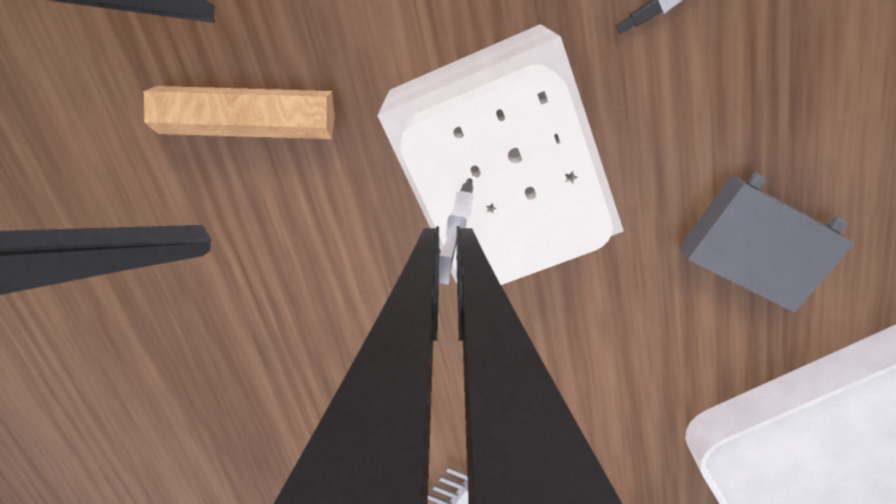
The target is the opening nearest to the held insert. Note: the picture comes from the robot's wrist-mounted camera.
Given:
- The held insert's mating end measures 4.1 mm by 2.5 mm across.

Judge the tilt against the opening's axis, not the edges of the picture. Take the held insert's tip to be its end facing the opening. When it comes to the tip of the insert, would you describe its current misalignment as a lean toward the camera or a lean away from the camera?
Toward
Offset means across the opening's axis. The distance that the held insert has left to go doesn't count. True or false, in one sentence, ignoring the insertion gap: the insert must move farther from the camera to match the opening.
False, it must not move farther from the camera.
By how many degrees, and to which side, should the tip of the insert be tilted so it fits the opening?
8° to the left
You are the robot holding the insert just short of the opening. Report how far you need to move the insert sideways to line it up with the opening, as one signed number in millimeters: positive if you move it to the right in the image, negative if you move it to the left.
+2.6 mm
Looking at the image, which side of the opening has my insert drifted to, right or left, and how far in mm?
Left, 2.6 mm
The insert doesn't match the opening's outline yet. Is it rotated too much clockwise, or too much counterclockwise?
It's rotated too much clockwise.
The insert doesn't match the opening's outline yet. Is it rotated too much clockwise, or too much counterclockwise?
It's rotated too much clockwise.
